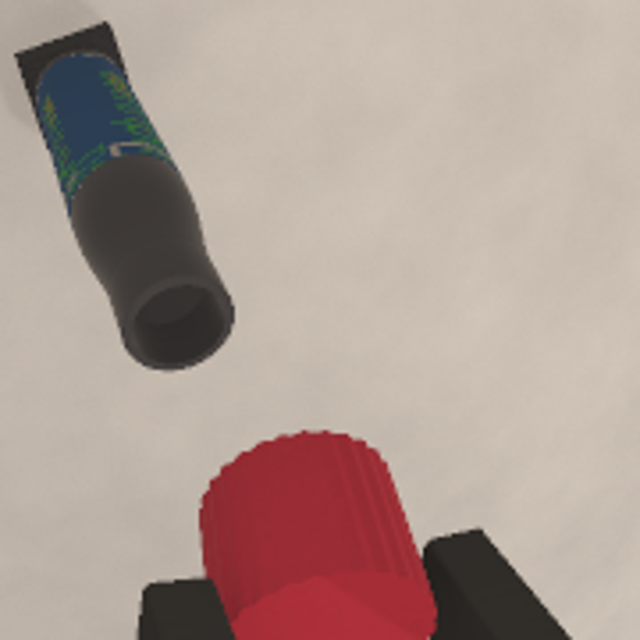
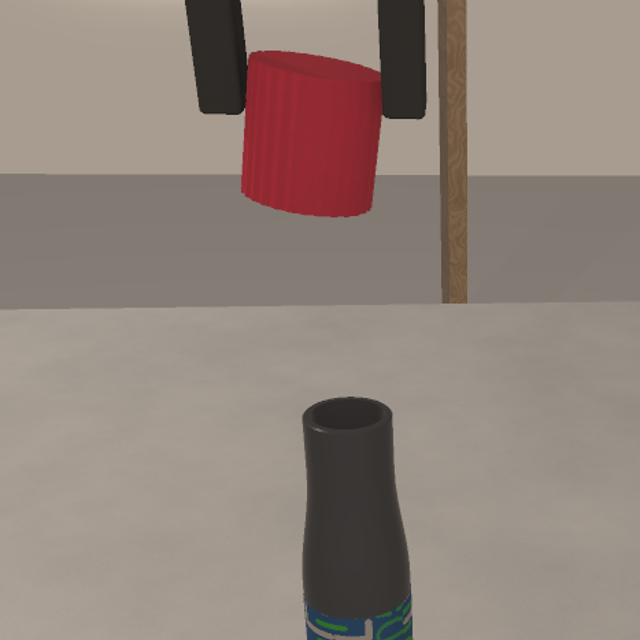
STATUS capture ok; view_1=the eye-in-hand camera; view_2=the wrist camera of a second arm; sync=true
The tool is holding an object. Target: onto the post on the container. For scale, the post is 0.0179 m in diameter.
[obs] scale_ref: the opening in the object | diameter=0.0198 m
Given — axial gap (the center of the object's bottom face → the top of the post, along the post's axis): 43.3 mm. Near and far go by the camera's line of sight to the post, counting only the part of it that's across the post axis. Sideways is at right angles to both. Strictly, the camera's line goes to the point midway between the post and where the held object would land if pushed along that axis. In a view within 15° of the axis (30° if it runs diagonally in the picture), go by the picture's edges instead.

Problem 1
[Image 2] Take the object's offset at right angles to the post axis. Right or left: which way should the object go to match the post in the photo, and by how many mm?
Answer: Right, 5.0 mm
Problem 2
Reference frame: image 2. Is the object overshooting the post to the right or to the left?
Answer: left
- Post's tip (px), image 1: (179, 325)
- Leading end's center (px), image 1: (295, 503)
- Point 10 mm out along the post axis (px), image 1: (194, 360)
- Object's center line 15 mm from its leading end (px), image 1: (314, 590)
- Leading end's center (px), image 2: (307, 197)
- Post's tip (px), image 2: (347, 413)
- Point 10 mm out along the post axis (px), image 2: (344, 367)
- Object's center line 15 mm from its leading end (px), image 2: (314, 113)
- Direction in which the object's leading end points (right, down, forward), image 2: [-0.19, 0.87, 0.45]
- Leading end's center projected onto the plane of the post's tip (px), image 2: (322, 413)
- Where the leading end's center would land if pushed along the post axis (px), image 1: (210, 322)
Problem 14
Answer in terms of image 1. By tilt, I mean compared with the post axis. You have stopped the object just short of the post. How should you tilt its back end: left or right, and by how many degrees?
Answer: Right, 8°
